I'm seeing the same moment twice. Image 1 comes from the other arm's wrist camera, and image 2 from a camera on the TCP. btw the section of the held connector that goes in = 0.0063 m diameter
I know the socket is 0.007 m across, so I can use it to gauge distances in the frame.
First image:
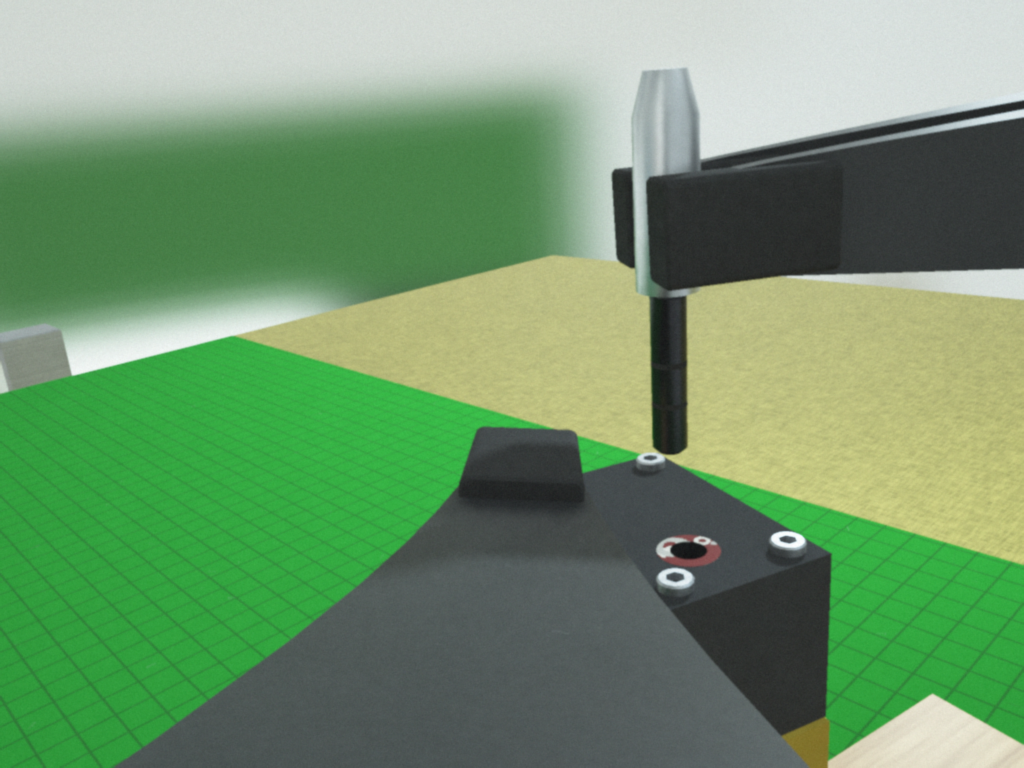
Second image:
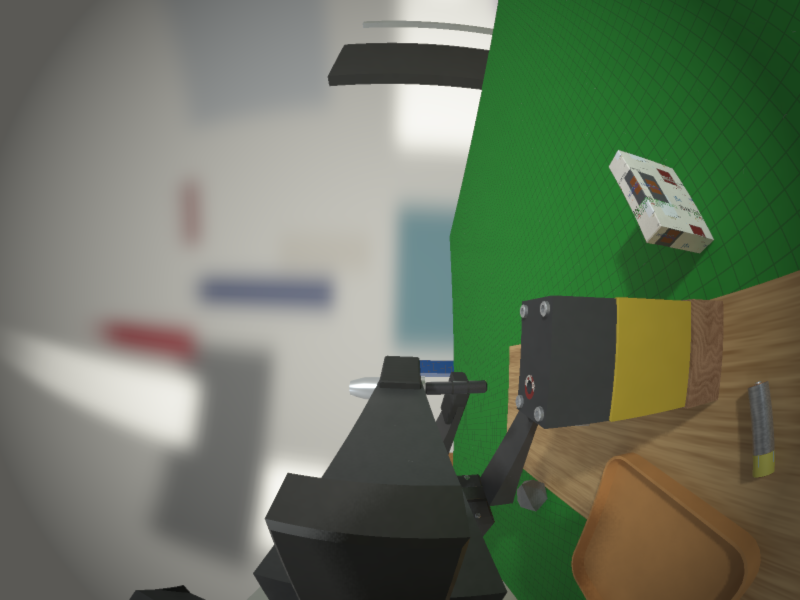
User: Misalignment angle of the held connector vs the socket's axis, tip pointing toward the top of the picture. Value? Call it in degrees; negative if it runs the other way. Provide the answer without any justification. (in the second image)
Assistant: +2
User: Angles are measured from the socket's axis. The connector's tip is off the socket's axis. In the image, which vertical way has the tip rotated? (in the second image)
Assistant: Up
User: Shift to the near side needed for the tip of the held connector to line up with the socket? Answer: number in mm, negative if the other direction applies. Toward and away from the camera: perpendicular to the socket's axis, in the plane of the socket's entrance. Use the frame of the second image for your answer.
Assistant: +3
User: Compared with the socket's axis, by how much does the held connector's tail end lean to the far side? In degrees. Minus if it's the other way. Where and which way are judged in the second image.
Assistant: +1
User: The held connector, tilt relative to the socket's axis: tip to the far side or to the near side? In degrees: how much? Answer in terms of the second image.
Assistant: Near side, 1°
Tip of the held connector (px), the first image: (670, 449)
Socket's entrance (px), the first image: (688, 550)
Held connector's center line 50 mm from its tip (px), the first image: (666, 168)
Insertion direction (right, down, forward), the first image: [0.08, 0.95, 0.31]
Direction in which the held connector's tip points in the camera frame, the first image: [0.07, 0.94, 0.35]
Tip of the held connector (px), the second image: (486, 386)
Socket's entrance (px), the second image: (529, 387)
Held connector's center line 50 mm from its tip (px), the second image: (382, 388)
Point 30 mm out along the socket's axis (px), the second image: (470, 388)
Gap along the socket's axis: 21 mm
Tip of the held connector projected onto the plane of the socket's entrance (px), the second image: (526, 385)
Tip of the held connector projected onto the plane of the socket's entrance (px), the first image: (673, 554)
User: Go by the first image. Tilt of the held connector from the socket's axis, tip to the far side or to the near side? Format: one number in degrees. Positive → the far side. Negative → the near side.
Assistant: +2
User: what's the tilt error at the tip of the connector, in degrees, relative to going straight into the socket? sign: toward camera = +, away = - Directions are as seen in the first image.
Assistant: -2°
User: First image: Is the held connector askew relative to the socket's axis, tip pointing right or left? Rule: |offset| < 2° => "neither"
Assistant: neither
